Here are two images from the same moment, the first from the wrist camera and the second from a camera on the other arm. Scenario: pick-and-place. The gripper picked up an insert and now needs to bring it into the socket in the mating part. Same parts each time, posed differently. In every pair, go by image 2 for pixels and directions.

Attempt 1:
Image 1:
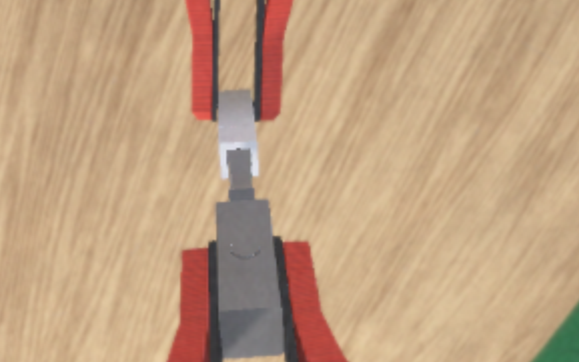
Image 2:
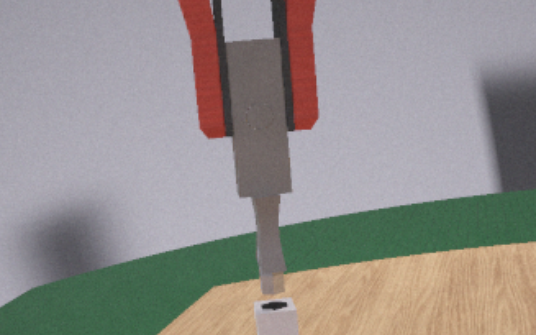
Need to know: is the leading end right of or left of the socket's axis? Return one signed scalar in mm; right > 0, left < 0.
0.0
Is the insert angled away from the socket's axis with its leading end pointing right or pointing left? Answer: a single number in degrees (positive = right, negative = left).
0
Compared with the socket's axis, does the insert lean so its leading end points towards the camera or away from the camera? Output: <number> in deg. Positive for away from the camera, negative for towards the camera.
0
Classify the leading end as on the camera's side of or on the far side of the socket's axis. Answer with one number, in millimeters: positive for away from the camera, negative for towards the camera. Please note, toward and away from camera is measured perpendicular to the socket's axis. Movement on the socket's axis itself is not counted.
0.0
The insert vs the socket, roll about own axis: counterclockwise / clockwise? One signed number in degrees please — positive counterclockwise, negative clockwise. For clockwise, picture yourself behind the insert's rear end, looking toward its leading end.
0
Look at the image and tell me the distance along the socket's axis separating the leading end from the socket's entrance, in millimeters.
2.8 mm

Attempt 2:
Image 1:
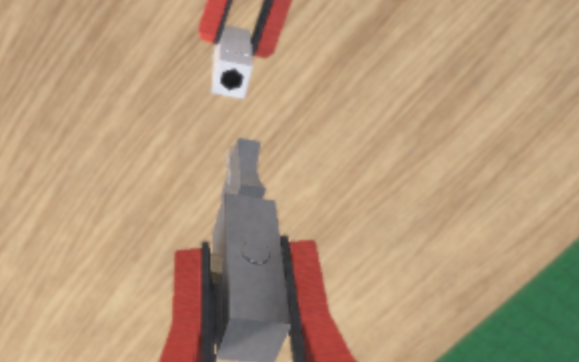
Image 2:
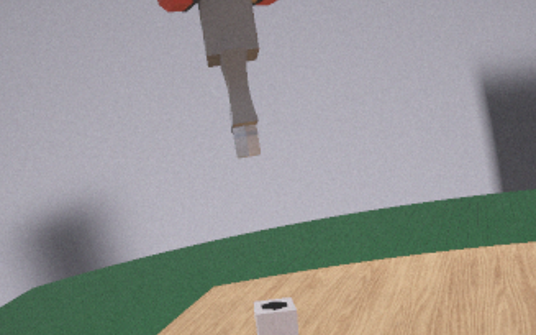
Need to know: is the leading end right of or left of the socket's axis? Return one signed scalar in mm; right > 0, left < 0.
-2.0
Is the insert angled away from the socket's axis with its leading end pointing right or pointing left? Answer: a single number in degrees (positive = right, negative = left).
+4
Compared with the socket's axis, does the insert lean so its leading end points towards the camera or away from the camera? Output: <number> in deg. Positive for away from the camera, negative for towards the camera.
-6
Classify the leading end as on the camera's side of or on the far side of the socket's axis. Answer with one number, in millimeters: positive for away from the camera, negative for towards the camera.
+2.3
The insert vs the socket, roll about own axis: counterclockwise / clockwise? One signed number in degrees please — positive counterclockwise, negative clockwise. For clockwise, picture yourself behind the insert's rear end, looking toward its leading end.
0
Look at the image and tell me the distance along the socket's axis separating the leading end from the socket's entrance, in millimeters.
28.0 mm

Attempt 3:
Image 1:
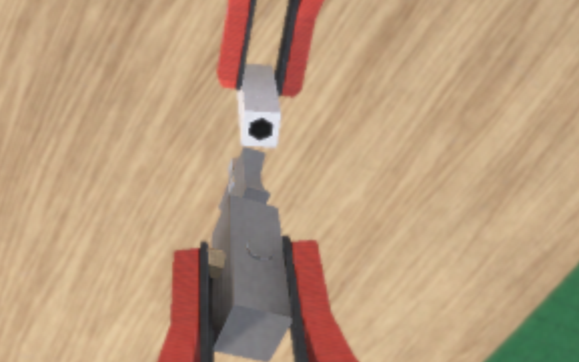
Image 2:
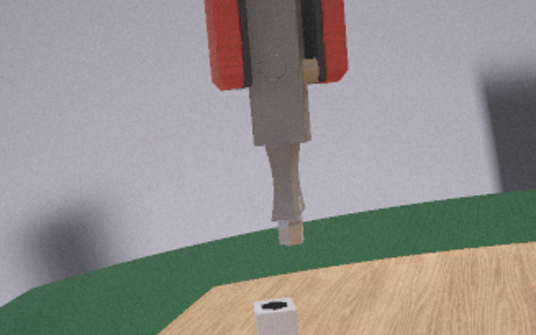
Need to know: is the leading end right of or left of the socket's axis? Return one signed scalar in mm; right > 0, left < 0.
+4.2
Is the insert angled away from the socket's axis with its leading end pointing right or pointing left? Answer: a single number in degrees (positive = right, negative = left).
0
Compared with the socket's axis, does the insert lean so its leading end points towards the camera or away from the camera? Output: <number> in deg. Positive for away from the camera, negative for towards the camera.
0
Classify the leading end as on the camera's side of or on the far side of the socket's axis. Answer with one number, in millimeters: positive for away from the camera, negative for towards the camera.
+2.4
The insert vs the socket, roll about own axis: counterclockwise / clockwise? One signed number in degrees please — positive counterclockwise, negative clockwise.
-15
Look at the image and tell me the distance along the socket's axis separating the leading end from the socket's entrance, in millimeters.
11.2 mm

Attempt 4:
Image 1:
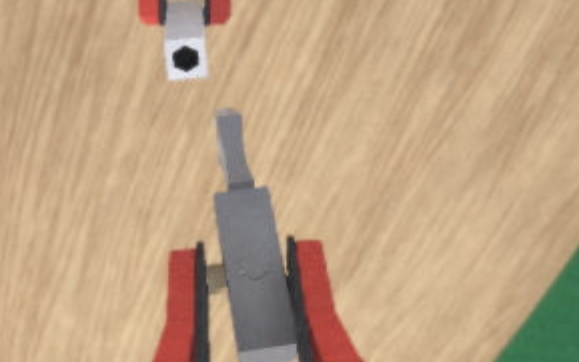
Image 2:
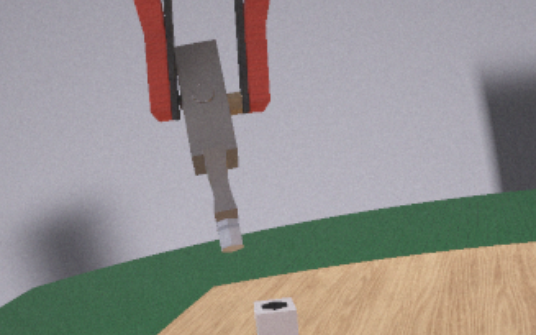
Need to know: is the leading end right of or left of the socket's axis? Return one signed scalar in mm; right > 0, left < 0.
-6.8
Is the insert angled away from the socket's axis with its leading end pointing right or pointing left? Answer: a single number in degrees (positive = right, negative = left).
+5
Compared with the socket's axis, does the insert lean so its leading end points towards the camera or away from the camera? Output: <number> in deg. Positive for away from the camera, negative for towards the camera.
-27
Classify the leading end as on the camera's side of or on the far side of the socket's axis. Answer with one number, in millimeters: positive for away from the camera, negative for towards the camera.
+6.9
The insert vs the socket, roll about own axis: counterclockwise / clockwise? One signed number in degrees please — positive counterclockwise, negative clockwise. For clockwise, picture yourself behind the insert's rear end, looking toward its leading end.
0
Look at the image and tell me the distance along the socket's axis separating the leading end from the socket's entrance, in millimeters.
10.3 mm

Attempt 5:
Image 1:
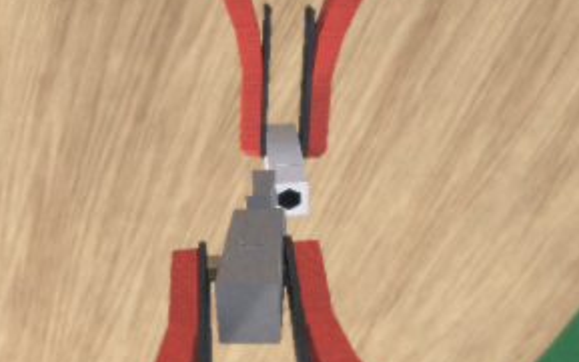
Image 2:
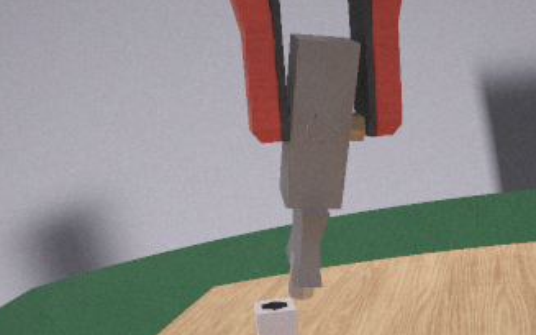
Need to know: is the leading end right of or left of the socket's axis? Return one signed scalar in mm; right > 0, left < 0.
+5.0
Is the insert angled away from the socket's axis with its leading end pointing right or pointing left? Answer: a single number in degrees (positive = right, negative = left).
-8
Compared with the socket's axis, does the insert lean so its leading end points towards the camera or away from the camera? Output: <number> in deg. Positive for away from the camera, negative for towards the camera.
+14
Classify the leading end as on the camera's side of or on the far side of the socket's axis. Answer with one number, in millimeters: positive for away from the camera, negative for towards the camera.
-2.8
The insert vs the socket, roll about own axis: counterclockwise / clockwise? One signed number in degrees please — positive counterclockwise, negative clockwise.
0
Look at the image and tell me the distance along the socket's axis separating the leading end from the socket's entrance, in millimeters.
2.7 mm

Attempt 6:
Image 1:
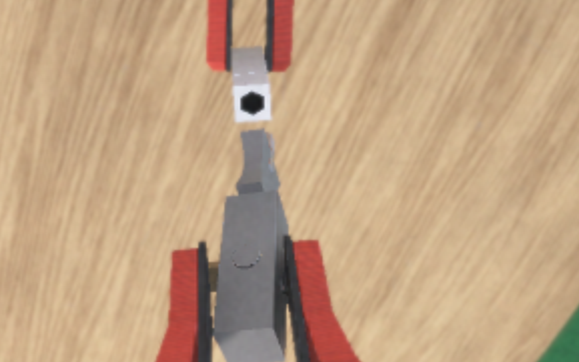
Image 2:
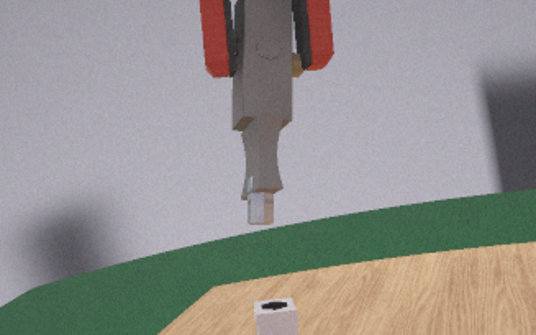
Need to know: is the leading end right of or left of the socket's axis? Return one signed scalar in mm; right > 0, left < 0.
-1.1
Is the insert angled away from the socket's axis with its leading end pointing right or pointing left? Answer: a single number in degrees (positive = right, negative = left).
-5
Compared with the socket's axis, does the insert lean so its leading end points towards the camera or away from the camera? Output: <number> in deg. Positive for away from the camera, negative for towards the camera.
-16
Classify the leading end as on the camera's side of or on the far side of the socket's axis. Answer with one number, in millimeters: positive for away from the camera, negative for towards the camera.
+0.5
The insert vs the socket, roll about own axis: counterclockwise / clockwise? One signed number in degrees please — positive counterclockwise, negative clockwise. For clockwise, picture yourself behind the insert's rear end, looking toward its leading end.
+10
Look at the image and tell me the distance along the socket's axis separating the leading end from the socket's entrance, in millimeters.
15.6 mm
